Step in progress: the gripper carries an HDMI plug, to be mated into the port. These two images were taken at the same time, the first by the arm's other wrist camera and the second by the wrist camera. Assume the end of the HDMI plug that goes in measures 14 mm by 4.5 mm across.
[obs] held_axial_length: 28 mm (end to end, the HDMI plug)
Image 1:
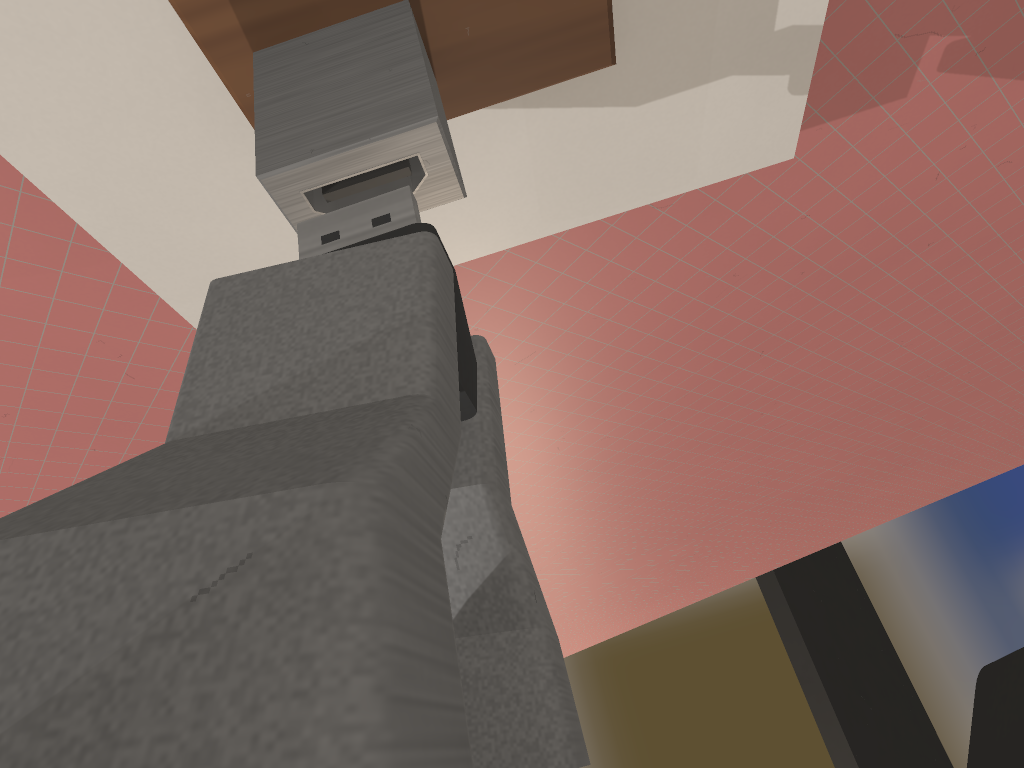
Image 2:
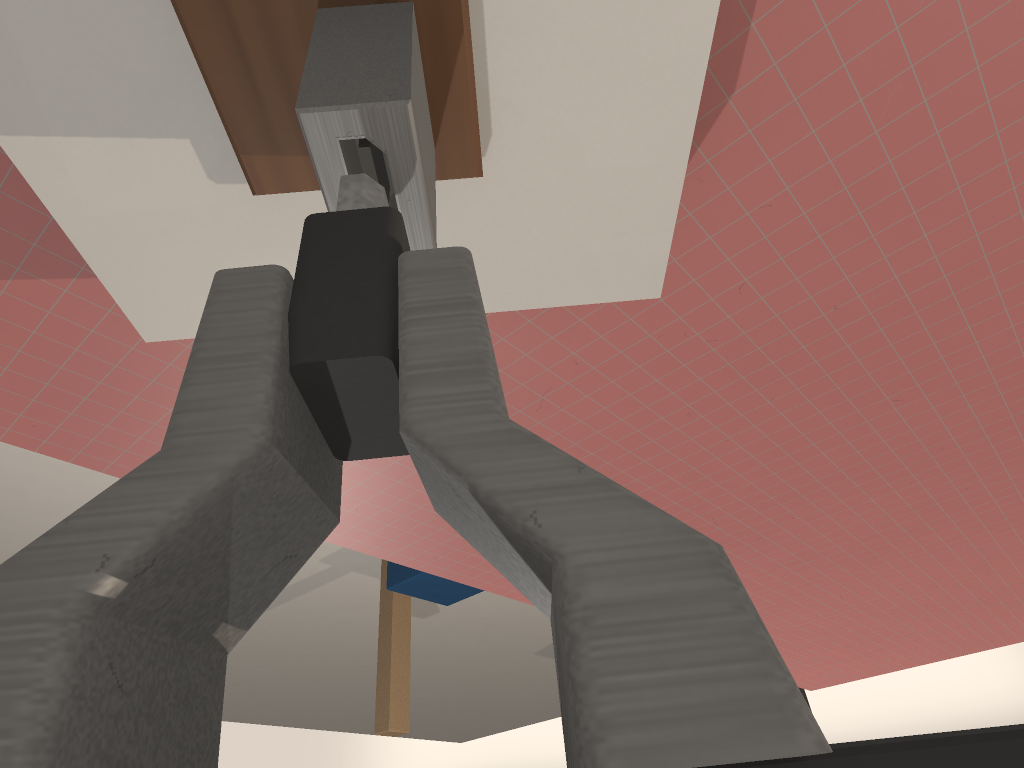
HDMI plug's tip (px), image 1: [360, 216]
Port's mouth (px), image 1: [368, 189]
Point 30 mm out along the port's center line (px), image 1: [399, 394]
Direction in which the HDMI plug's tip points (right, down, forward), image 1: [-0.22, -0.83, 0.51]
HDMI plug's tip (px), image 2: [374, 222]
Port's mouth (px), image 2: [373, 191]
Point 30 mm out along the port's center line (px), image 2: [358, 383]
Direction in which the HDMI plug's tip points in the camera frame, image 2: [-0.08, -0.79, 0.61]
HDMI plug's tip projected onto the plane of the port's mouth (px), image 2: [376, 201]
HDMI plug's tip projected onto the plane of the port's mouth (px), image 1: [357, 193]
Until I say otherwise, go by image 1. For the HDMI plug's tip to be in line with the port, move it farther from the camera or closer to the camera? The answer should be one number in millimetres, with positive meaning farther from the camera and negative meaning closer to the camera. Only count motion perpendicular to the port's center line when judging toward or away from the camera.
-0.4
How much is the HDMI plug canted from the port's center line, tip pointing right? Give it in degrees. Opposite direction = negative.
0
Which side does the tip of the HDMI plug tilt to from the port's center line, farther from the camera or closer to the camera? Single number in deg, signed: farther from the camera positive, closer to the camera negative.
0
